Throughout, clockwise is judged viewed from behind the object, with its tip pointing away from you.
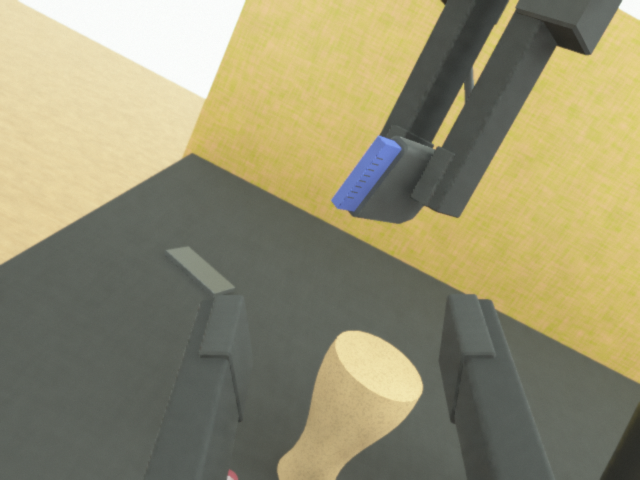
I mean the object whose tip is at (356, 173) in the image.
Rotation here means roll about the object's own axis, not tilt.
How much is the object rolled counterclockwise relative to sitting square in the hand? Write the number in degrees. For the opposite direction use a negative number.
15
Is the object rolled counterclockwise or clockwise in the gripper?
counterclockwise
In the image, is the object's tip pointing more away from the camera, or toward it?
toward
